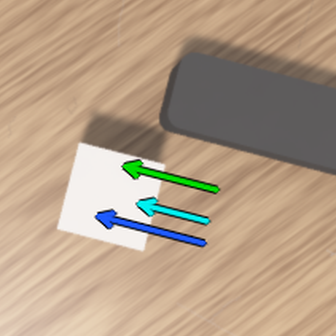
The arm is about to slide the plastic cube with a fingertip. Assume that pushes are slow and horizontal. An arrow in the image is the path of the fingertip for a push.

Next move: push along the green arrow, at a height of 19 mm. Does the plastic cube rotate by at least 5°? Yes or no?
Yes

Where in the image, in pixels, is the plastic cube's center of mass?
(108, 194)

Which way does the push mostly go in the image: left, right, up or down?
left
